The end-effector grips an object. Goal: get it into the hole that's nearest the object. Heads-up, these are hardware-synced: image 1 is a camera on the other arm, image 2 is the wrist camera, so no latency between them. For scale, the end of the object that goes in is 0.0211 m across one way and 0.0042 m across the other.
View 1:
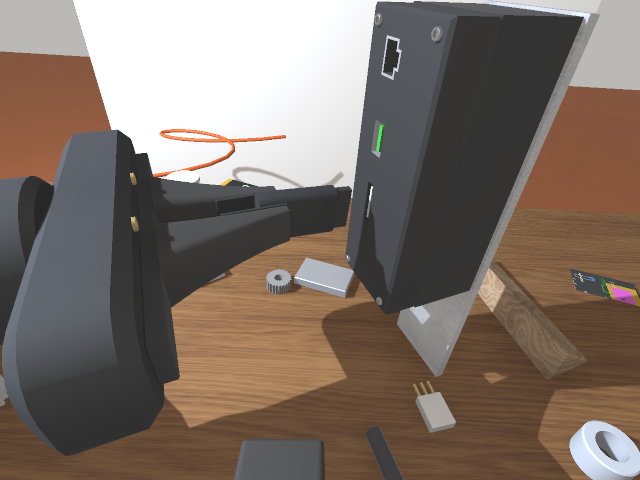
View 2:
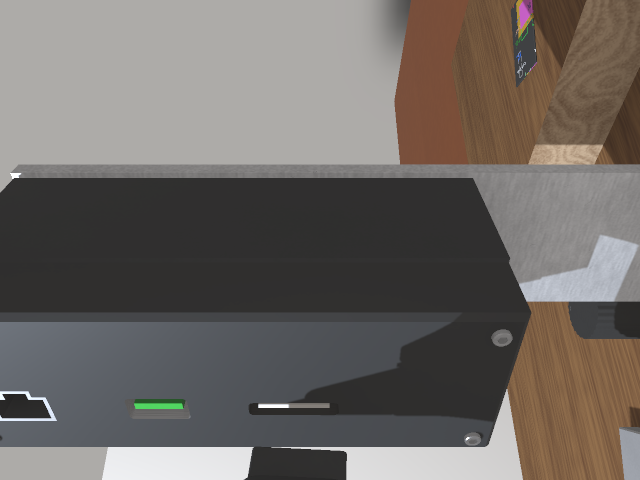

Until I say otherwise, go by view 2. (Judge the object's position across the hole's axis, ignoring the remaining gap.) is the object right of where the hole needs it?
yes

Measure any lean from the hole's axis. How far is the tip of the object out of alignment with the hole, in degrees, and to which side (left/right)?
3 degrees, right

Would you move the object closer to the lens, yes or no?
Yes

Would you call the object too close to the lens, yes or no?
No

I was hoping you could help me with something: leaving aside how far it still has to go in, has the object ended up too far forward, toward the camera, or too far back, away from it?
back
